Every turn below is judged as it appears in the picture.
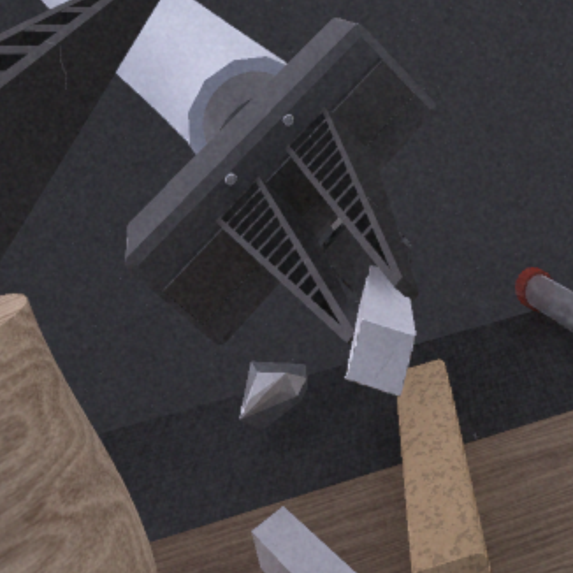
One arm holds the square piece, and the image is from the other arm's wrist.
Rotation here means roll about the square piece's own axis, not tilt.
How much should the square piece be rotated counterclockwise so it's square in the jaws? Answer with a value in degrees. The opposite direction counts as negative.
-27.3

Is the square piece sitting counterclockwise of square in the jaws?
Yes

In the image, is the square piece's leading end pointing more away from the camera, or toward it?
Toward
